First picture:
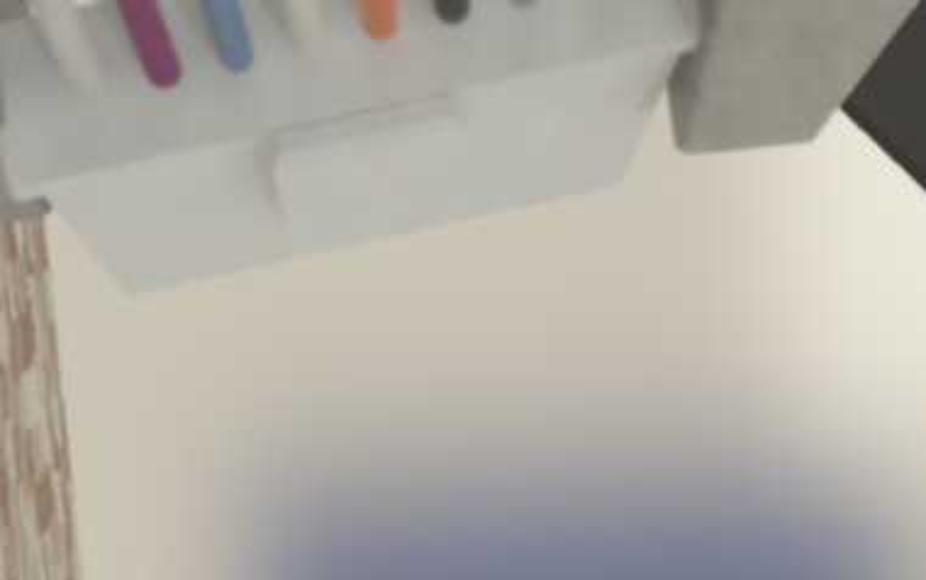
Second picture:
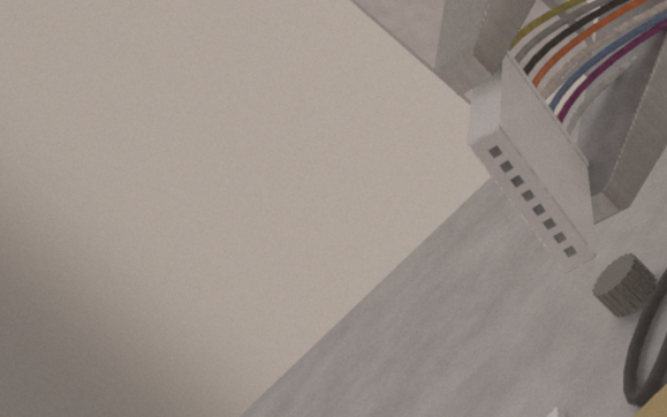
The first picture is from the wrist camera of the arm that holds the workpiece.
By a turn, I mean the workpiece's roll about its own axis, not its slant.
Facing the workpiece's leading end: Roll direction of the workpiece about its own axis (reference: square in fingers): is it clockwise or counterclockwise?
clockwise

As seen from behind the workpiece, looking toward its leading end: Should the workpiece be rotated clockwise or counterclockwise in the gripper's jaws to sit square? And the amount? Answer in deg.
7° clockwise

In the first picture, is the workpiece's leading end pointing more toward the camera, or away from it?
away

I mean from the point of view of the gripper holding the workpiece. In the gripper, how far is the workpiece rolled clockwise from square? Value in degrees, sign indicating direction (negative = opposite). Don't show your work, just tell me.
-7

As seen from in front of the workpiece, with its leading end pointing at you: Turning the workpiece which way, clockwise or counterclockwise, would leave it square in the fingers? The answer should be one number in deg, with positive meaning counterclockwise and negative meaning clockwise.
7
